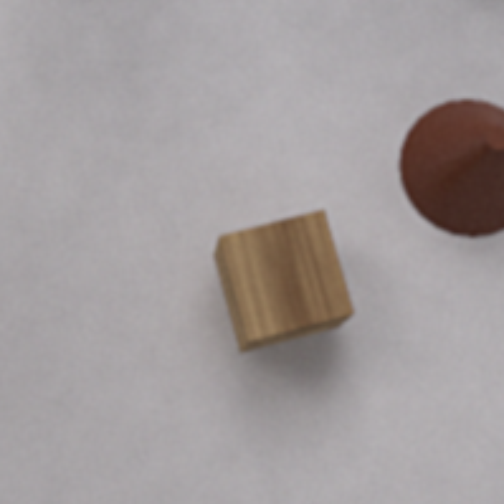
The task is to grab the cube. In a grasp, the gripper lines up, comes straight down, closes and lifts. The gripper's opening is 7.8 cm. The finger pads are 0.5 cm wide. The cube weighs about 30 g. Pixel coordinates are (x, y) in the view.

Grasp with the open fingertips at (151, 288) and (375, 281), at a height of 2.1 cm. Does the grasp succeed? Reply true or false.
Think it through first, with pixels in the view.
Way in: clear.
The fingers overlap it by 1.6 cm from their tips.
Width at the pads: 3.8 cm
Once gripped, the pads press on it about 10° from head-on.
Weight: about 30 g
Center of mass: (281, 283), 0.1 cm horizontally from the middle of where it's gripped
The pads can hold that.
Answer: true
